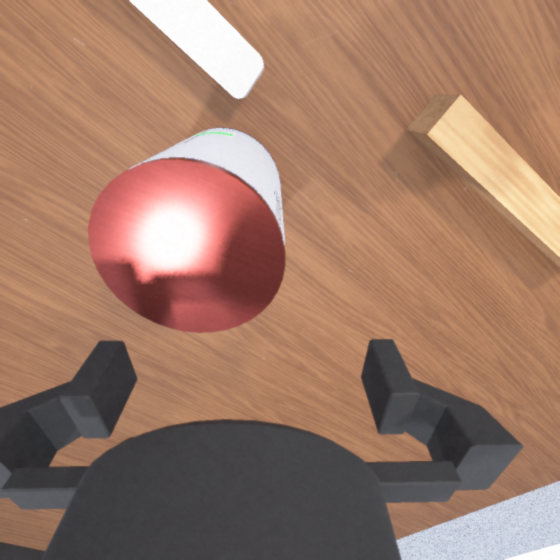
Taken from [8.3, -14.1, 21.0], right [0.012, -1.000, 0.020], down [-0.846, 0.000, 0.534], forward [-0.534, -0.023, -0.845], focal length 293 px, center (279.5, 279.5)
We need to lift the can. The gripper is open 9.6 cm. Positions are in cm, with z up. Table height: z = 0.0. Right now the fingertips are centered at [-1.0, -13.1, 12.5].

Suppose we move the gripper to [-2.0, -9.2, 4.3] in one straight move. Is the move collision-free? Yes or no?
No
